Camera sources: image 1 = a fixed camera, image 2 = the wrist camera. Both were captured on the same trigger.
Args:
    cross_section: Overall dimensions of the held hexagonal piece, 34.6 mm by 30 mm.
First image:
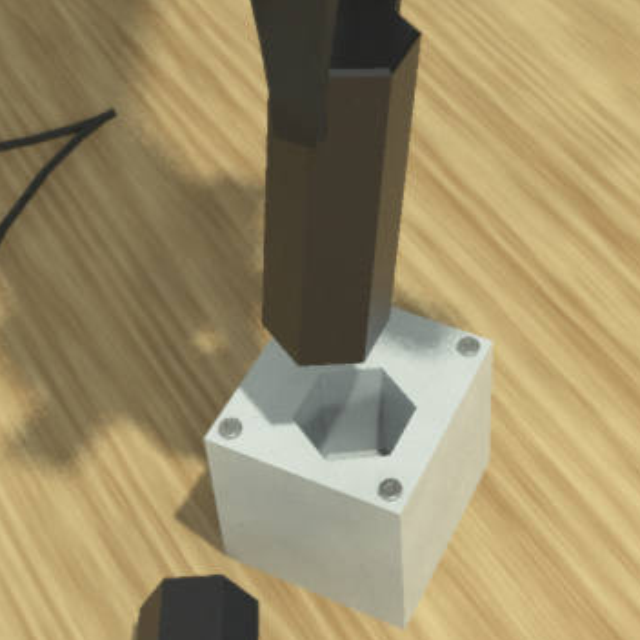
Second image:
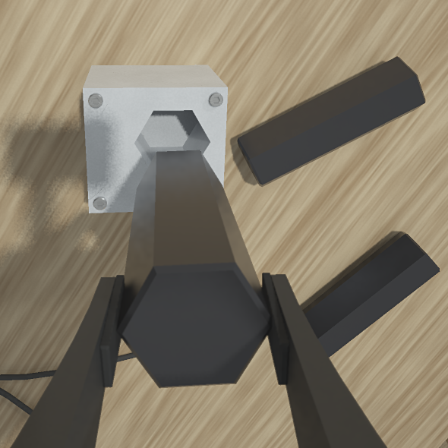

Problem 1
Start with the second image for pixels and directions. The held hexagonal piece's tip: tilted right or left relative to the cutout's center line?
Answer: Right
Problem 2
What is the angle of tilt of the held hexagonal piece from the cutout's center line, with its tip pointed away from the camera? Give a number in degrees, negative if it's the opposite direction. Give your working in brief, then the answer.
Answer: If it were straight, the held hexagonal piece would be seen about 23° from end-on
It's seen about 18° from end-on
Its tail end leans 23 - 18 = 5° closer to the camera, so its tip points farther from the camera
=> 5
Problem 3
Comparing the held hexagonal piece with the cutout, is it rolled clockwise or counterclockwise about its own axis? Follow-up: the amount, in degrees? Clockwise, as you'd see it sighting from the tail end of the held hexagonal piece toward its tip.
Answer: 2° counterclockwise
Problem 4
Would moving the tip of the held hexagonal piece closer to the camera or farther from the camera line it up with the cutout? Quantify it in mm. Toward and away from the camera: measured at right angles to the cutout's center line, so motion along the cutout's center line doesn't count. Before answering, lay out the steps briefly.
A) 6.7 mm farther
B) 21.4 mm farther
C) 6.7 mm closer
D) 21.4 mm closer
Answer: The second image: tip at (179, 186), cutout at (172, 142)
The first image: tip at (326, 324), cutout at (354, 413)
Let g be the gap along the axis, d the offset away from the second image's camera, and s the offset to the right in the second image
s ≈ -1.9 mm
In the second image it looks 17.7 mm out along the axis: 0.32 g + 0.95 d + 0.01 s = 17.7
In the first image it looks 24.2 mm out along the axis: 0.6 g + 0.21 d - 0.77 s = 24.2
Solving: g = 35.6 mm, d = 6.7 mm
=> C
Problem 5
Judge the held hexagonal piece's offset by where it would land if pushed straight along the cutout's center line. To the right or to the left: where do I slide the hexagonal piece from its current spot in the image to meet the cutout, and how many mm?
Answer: To the right, 1.9 mm
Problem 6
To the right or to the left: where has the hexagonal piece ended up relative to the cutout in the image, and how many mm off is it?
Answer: To the left, 1.9 mm
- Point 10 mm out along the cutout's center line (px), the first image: (353, 391)
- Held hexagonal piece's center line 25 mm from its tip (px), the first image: (330, 260)
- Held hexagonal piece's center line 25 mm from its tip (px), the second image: (182, 207)
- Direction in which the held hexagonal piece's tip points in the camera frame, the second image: [-0.04, -0.25, 0.97]
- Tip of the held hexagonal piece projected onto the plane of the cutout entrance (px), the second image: (172, 156)
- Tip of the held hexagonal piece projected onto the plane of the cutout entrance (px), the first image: (333, 404)
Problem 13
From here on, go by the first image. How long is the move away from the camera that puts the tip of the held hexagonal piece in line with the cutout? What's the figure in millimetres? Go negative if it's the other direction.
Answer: -3.7
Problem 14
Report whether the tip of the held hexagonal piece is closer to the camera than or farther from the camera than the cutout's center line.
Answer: Farther
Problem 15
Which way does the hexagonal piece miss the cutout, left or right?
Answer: left
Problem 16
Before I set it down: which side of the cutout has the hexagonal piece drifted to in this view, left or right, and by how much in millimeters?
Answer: Left, 5.9 millimeters
